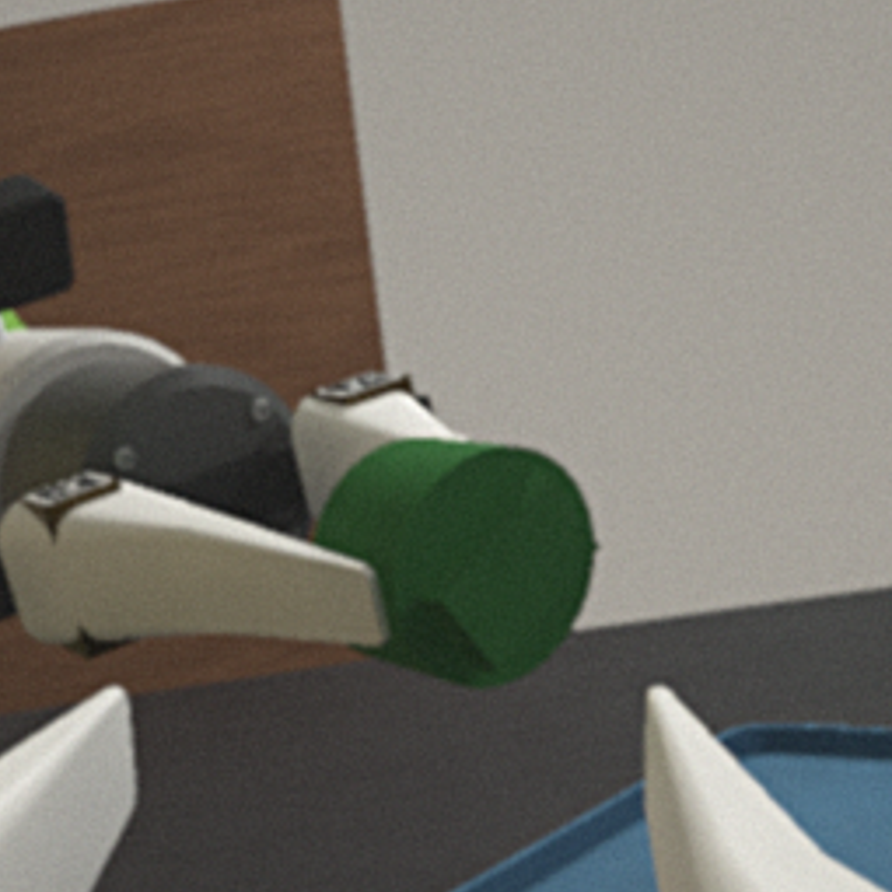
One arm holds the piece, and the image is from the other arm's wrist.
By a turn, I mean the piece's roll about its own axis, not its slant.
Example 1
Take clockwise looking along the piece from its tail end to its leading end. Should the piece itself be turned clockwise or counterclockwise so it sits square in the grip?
counterclockwise

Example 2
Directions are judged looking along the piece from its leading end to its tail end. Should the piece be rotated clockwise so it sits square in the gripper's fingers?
yes
